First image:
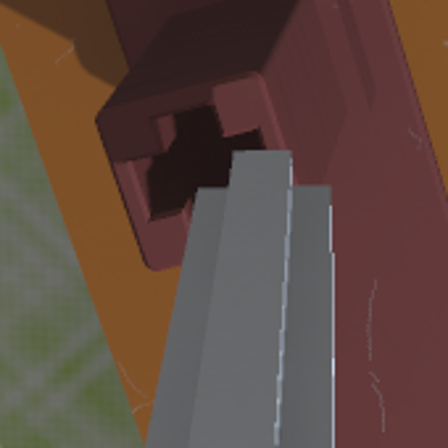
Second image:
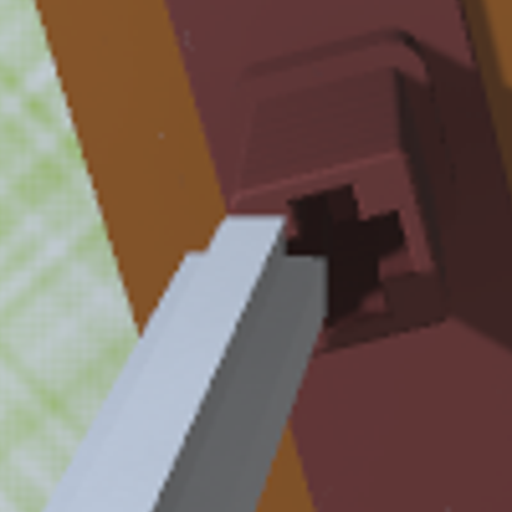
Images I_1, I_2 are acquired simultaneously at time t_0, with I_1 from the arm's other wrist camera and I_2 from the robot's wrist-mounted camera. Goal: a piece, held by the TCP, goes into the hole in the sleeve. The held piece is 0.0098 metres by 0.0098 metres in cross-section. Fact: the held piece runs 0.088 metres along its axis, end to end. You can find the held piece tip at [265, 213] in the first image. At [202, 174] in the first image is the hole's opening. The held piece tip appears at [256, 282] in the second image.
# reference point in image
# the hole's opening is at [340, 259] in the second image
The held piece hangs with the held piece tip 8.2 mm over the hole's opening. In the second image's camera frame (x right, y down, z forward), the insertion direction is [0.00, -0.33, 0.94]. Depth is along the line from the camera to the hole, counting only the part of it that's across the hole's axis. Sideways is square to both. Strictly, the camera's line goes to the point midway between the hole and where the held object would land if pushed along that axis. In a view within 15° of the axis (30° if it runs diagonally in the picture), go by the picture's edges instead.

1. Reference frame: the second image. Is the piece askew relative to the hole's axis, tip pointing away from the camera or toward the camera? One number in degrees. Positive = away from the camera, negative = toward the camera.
-3
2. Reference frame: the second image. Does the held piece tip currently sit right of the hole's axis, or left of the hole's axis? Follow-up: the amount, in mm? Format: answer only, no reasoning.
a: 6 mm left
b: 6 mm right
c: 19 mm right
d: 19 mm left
a
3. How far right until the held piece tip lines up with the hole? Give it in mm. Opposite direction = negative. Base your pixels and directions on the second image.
6
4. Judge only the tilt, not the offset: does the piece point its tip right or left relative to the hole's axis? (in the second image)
right
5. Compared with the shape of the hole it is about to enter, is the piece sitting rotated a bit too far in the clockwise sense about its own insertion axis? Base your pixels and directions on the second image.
Yes
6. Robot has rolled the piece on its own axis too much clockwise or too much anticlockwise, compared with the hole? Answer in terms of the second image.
clockwise
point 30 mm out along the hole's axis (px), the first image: [132, 307]
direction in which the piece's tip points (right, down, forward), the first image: [-0.10, -0.29, 0.95]
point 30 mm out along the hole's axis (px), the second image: [337, 388]
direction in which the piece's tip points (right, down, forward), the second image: [0.10, -0.37, 0.92]
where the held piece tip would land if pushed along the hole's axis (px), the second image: [261, 252]
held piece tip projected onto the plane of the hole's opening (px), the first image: [278, 181]
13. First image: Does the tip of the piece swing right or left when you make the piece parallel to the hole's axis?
right
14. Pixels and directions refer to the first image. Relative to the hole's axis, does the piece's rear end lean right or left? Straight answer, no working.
right
